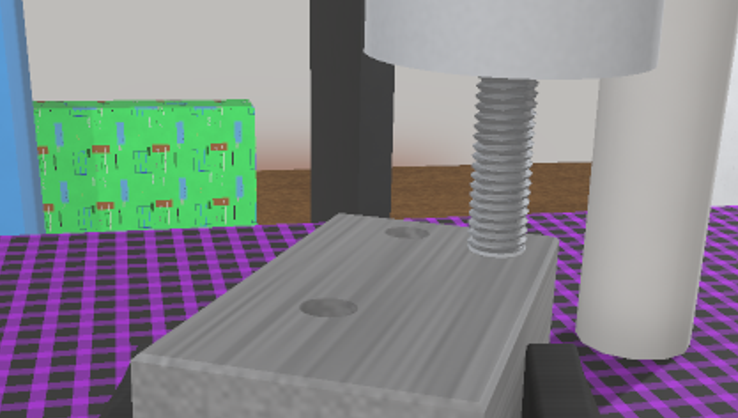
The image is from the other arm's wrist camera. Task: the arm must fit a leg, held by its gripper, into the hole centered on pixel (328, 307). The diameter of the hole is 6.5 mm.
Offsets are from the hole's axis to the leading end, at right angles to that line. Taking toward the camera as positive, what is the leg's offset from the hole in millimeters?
8.1 mm
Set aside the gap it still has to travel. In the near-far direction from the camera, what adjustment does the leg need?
Move it farther from the camera.
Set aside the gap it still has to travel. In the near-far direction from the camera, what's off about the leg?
It's too near the camera.
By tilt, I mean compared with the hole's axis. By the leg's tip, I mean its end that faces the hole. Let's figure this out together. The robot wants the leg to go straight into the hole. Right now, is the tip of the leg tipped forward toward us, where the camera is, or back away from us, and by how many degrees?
Back away from us, 3 degrees.
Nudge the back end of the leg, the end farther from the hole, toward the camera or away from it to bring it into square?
Away from it
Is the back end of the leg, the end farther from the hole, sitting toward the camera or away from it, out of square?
Toward the camera
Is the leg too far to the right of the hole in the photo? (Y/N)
Y
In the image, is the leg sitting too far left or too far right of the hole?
Right
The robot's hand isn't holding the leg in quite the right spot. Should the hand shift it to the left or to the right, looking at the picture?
It should shift it to the left.
